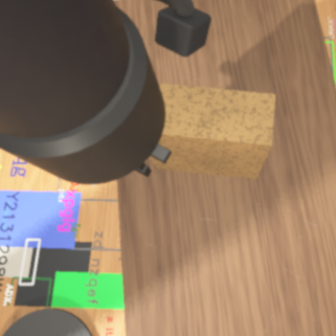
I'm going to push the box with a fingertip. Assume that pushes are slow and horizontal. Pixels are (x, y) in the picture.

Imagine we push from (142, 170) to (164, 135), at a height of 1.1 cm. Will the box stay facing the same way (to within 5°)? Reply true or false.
false

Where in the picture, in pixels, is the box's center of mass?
(207, 137)
